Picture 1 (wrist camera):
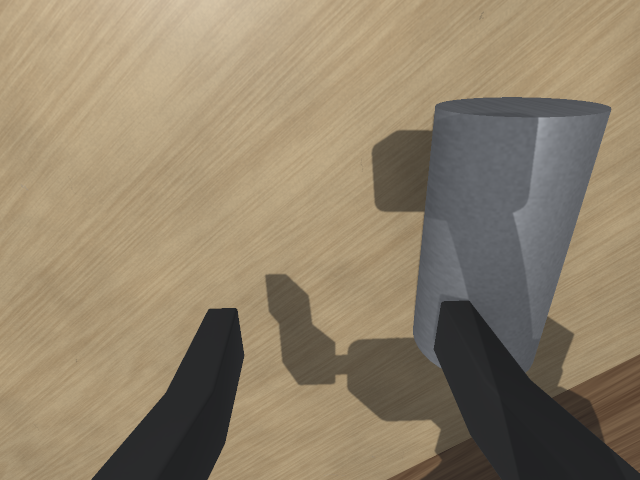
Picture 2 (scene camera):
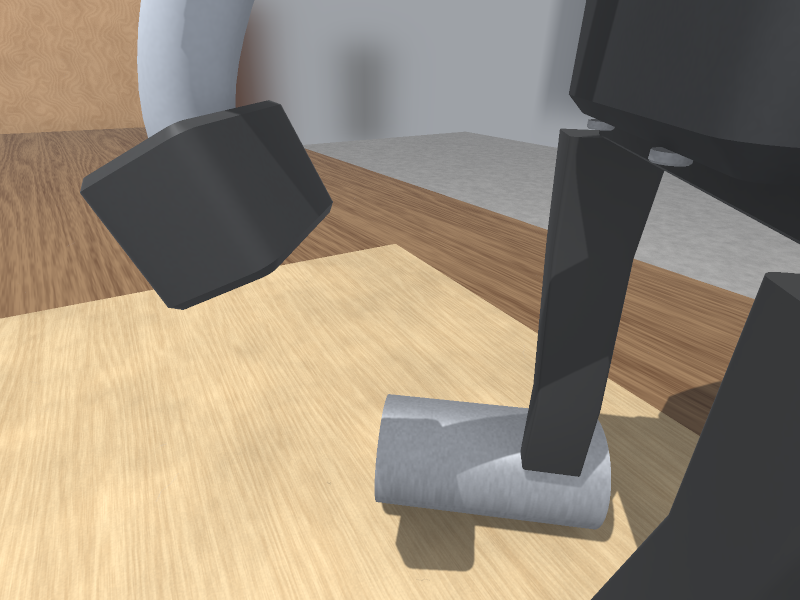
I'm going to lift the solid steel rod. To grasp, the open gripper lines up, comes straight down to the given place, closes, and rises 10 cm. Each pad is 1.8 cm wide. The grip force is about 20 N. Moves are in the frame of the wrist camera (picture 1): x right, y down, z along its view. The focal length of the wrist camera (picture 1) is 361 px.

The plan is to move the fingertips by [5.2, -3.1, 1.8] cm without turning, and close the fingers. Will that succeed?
Yes.
